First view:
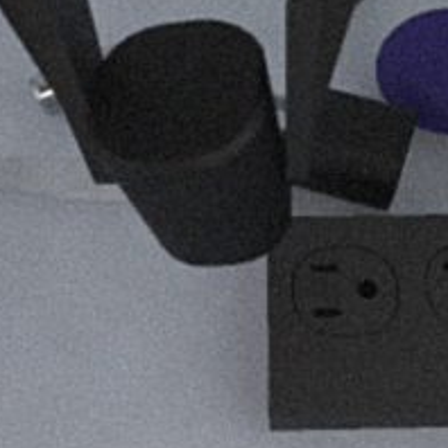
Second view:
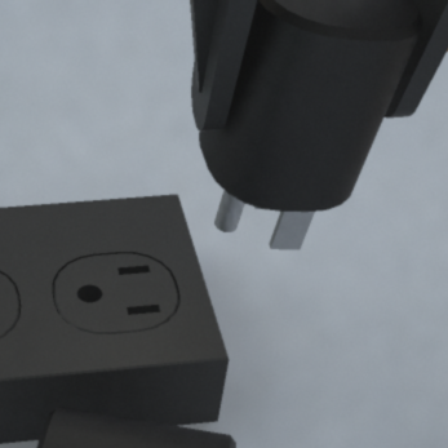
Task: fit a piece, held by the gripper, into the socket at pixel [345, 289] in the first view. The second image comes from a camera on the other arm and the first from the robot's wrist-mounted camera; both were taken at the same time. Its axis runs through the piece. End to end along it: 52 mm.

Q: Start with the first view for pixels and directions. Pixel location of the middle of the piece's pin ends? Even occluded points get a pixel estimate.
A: (238, 236)
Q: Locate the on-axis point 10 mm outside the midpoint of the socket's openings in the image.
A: (349, 274)
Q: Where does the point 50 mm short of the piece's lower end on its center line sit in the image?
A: (177, 93)
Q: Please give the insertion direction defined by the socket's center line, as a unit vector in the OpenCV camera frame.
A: [0.00, 0.44, 0.90]
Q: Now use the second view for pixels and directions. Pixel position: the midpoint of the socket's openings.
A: (115, 291)
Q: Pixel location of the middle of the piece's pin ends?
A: (252, 227)
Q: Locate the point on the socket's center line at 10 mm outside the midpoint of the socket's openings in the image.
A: (117, 257)
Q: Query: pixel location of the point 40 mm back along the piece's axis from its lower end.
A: (313, 49)
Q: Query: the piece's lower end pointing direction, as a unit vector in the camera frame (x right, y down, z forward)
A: [-0.15, 0.66, 0.74]
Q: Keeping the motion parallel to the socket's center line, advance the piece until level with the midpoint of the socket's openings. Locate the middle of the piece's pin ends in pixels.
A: (239, 298)
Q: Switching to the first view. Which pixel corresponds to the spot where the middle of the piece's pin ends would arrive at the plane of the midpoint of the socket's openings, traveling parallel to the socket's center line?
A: (243, 271)
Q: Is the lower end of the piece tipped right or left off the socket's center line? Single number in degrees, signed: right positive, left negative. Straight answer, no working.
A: 8
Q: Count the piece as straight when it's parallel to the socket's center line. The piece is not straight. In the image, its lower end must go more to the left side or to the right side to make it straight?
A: left
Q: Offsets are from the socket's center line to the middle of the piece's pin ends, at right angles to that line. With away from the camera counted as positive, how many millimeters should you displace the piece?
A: -3 mm
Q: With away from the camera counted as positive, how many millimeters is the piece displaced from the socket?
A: 3 mm
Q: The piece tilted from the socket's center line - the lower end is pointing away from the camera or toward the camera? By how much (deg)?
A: Away, 1°
